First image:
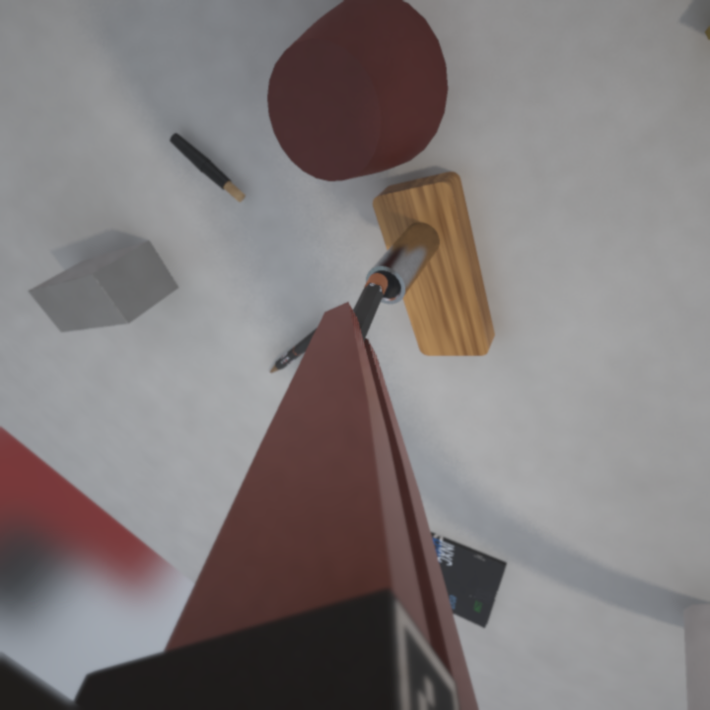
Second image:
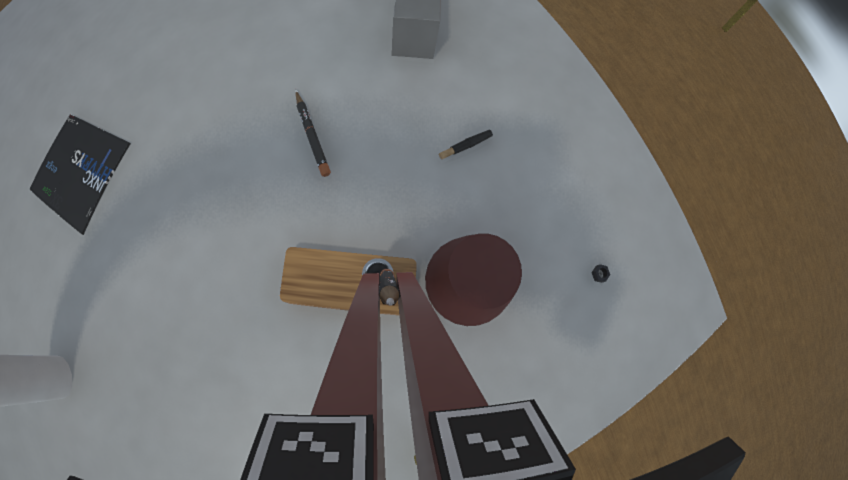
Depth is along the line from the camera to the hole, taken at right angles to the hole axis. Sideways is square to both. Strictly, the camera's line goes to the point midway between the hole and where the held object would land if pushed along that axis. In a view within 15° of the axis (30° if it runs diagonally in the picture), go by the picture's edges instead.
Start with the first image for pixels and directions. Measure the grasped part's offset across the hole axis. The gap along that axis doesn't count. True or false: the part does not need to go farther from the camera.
False
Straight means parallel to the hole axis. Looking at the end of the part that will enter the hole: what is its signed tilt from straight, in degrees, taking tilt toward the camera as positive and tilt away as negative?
-12.3°
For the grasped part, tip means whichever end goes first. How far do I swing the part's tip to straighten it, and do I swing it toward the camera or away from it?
12.3°, toward the camera
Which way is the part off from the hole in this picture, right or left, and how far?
Left, 3.2 mm
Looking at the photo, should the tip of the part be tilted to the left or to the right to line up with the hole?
To the right.
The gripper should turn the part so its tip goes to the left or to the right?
So the tip goes to the right.
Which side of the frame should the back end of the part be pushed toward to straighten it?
Left
